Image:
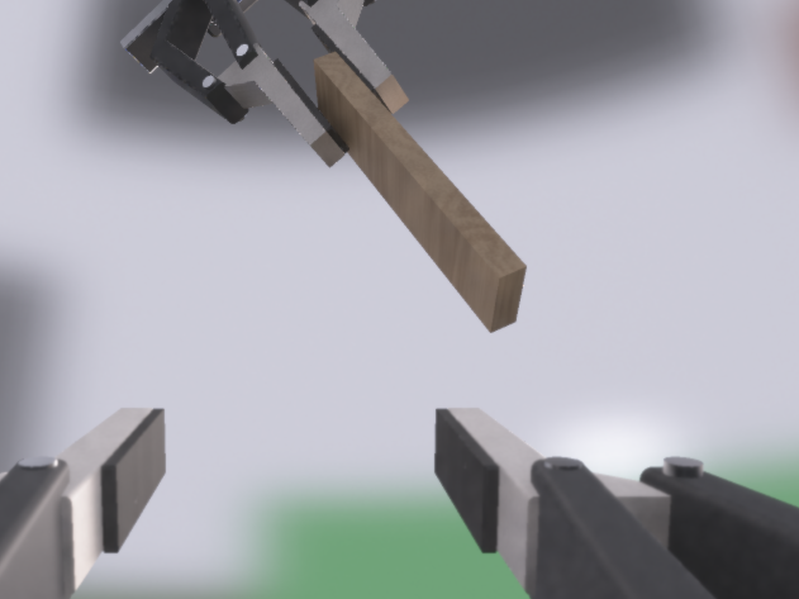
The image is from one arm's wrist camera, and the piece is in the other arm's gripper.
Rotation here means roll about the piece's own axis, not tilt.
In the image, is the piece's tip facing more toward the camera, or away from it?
toward
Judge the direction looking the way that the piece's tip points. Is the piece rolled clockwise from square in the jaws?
no
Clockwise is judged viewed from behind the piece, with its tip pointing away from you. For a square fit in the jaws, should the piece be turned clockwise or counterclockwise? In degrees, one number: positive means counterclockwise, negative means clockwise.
-27
